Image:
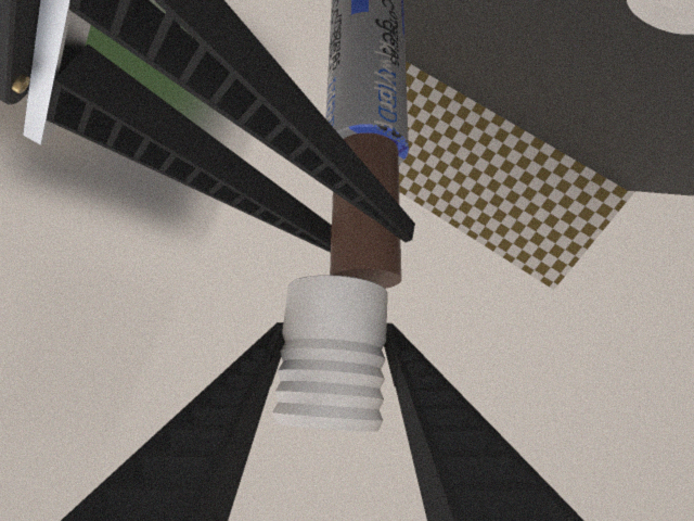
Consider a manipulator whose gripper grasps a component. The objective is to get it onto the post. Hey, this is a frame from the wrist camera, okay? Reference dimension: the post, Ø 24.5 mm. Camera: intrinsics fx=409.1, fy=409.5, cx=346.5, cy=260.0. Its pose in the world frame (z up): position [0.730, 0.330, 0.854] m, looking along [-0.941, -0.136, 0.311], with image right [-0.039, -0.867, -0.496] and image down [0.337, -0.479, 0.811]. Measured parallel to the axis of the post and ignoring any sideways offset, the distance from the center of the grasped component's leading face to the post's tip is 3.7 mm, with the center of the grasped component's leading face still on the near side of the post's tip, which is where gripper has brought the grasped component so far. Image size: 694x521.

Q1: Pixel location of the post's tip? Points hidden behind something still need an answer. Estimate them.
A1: x=365, y=280

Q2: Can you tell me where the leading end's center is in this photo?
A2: x=338, y=290

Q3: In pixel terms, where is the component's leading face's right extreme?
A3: x=387, y=293

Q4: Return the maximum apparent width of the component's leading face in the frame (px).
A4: 99 px

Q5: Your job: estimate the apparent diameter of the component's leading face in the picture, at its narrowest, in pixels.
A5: 27 px

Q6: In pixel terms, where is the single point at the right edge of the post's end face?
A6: x=401, y=280

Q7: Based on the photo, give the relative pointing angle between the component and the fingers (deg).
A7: 59°

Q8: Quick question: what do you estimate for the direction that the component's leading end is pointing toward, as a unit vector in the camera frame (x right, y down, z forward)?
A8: [0.07, -0.94, 0.34]

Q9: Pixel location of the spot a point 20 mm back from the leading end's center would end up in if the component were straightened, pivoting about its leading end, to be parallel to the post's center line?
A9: x=336, y=350

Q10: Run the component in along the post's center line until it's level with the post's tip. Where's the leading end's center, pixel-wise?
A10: x=338, y=280

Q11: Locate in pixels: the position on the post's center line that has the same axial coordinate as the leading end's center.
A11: x=365, y=290

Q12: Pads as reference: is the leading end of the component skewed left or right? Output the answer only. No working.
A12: Right

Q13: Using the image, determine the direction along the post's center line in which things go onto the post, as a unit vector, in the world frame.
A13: [-0.64, 0.38, -0.66]

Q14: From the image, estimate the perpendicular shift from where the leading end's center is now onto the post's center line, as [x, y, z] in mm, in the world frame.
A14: [0.2, -7.9, -4.8]
